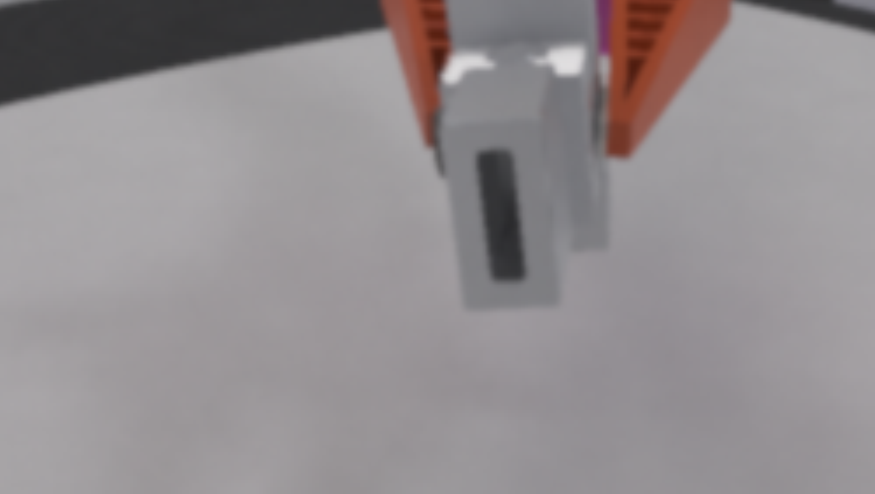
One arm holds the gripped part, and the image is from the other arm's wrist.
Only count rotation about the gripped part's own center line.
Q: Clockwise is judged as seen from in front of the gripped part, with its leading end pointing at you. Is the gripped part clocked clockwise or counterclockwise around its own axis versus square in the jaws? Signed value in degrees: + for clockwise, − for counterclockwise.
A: -8
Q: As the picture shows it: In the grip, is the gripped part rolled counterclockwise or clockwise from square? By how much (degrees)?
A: 8 deg counterclockwise
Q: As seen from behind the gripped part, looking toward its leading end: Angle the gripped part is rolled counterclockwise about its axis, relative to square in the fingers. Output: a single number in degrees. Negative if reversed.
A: -8
